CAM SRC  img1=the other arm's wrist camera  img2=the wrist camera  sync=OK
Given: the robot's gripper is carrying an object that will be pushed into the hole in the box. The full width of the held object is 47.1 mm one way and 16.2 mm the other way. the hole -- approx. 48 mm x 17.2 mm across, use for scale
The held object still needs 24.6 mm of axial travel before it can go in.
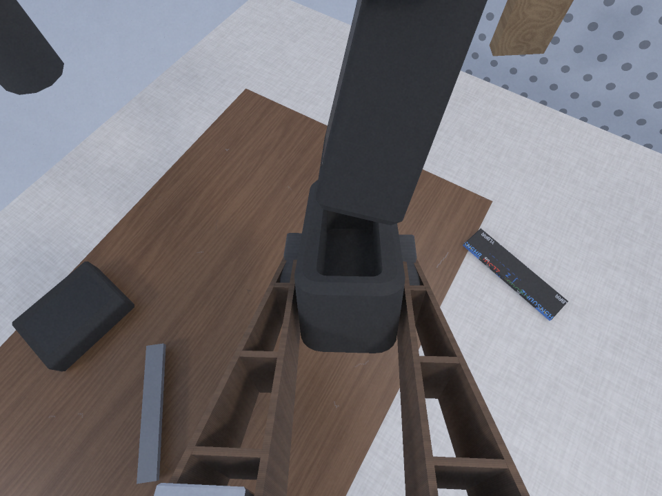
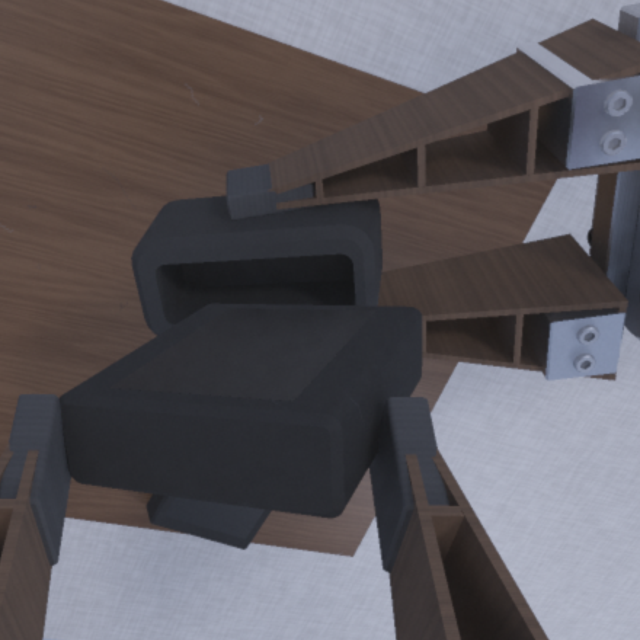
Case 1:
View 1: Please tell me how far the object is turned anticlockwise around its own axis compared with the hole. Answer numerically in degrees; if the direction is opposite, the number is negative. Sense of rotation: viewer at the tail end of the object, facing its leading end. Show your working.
Across its leading end, its midline runs from [325, 168] to [382, 182]
Matched to the hole, that would run from [325, 168] to [382, 182]
So it's rolled about 0°
=> 0

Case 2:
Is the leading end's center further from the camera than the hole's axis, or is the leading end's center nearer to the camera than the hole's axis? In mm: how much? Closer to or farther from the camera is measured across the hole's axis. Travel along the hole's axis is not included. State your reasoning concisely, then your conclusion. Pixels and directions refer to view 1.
View 1: leading end at [354, 175], hole at [350, 221]
View 2: leading end at [309, 340], hole at [253, 291]
Let g be the gap along the axis, d the offset away from view 1's camera, and s the offset to the right in view 1
s ≈ 0.9 mm
In view 1 it looks 10.4 mm out along the axis: 0.82 g + 0.58 d = 10.4
In view 2 it looks 14.6 mm across the axis (right is positive): -0.9 d - 0.43 s = 14.6
Solving: g = 24.5 mm, d = -16.7 mm
=> nearer, 16.7 mm

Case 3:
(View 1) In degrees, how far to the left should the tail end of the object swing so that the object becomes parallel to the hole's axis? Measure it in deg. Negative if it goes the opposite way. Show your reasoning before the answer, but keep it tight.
Leading end at [354, 175]
30 mm back along its center line: [397, 27]
If it were straight, that would be at [357, 24]
The difference has a component of 41.3 px to the right
At about 5.49 px/mm, that's 41.3 / 5.49 = 7.5 mm
Its tail end leans asin(7.5 / 30) = 14° that way, so its leading end points to the left
=> 14

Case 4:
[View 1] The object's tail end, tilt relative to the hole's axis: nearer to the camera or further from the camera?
further

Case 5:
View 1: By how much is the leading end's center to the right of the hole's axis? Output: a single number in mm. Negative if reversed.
0.9

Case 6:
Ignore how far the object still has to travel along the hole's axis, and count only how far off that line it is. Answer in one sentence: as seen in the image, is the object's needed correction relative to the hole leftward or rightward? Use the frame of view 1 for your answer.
Its needed correction is leftward.

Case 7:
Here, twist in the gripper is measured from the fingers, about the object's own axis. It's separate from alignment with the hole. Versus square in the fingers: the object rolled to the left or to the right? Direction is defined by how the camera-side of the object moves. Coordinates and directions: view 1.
right
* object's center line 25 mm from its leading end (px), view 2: [267, 380]
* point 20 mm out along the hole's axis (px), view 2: [237, 334]
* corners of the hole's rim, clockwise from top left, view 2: [153, 265], [352, 253], [356, 319], [166, 325]
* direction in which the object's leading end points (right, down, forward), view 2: [0.45, -0.37, 0.81]
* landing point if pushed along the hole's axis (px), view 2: [322, 285]
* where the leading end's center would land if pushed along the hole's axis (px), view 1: [352, 257]

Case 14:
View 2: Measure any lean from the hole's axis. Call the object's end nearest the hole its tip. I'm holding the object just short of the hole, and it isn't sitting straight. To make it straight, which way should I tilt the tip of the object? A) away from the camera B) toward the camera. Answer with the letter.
B

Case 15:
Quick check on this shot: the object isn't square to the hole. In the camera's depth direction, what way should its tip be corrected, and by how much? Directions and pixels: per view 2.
Toward the camera, 10°

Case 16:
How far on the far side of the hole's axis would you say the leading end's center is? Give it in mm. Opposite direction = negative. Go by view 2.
-6.8

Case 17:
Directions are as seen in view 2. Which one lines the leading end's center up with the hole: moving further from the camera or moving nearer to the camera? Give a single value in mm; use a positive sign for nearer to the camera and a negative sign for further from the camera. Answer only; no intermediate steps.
-6.8
